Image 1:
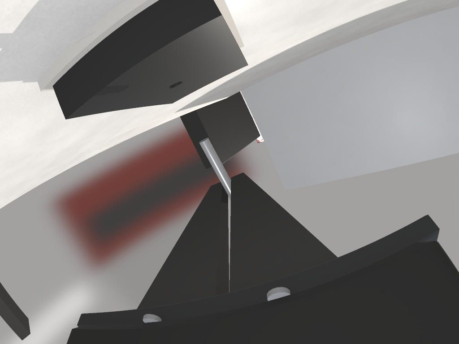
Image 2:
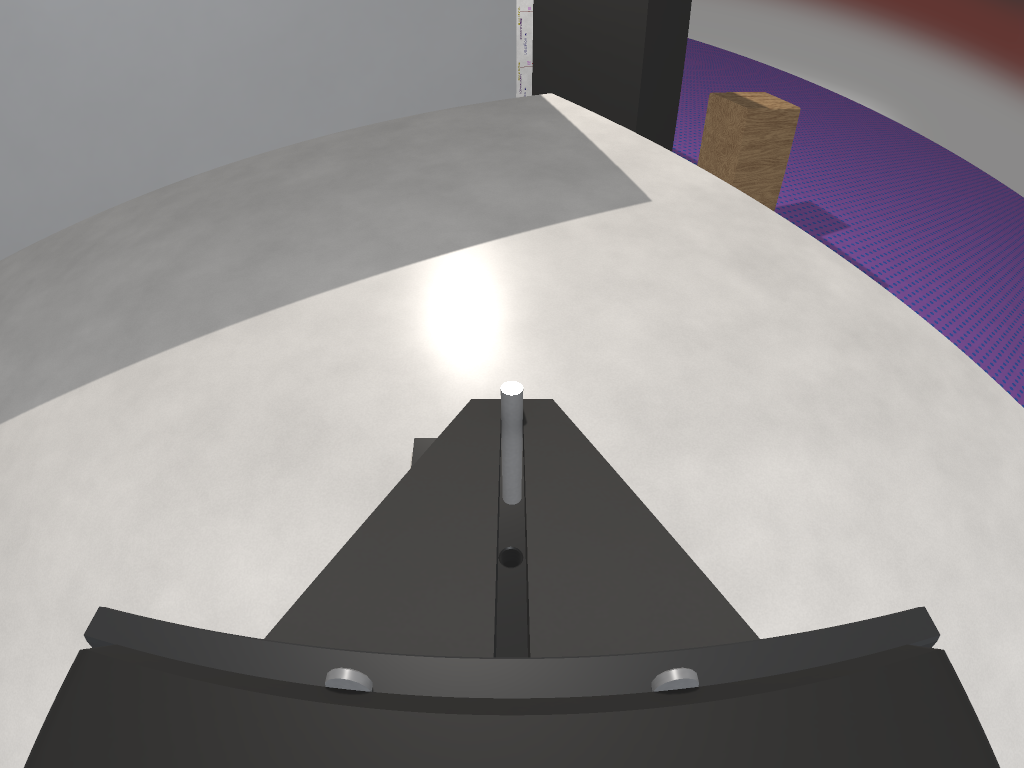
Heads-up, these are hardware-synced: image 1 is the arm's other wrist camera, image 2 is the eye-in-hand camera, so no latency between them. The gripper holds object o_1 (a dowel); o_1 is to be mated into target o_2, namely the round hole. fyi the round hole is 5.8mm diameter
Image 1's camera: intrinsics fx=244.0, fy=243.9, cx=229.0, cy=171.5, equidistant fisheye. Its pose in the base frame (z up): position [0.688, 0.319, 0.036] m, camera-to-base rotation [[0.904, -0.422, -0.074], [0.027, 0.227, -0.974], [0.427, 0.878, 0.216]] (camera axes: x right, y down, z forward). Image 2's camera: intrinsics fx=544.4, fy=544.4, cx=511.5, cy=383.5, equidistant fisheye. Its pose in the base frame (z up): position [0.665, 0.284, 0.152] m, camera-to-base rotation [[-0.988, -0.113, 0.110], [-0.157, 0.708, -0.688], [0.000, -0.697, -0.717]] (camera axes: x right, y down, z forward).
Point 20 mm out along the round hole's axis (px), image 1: (196, 127)
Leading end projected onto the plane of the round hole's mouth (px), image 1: (177, 85)
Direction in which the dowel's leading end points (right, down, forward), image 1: [-0.44, -0.83, -0.34]
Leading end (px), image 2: (512, 497)
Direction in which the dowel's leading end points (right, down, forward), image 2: [0.00, 0.78, 0.62]
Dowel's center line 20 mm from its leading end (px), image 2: (512, 437)
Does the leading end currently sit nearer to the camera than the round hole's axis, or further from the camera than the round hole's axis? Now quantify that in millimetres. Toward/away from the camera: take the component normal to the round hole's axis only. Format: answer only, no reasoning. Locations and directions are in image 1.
3.1 mm further
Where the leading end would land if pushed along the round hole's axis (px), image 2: (512, 547)
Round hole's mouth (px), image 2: (511, 557)
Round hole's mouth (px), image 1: (175, 85)
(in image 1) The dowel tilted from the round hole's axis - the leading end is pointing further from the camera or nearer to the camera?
Nearer
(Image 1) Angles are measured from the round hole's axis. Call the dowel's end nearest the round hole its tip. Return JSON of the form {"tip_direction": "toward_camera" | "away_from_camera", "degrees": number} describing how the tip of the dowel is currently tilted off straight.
{"tip_direction": "toward_camera", "degrees": 7}
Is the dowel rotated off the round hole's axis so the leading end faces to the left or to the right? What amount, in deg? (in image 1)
2 degrees left
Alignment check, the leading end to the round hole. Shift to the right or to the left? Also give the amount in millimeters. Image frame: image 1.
0.6 mm left
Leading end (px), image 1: (203, 140)
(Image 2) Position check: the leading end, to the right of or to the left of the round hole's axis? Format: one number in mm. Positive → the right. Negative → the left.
0.3
